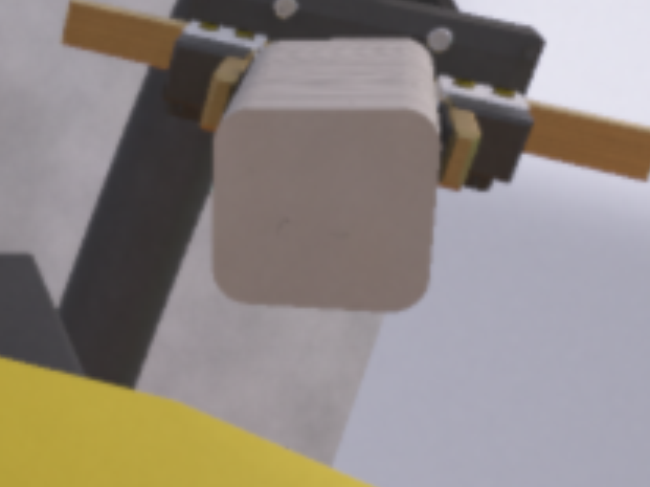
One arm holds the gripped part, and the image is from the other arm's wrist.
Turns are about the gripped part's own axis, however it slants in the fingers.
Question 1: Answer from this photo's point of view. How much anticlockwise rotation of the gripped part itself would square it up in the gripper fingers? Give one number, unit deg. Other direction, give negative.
-14
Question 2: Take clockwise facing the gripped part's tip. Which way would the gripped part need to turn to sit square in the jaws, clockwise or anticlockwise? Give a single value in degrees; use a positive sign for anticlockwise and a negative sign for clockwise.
-14
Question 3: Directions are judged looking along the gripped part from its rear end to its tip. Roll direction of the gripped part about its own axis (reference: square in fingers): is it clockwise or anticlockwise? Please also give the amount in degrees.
14° clockwise
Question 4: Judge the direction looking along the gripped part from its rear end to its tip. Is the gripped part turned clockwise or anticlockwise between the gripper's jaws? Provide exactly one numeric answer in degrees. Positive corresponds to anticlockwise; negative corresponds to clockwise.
-14
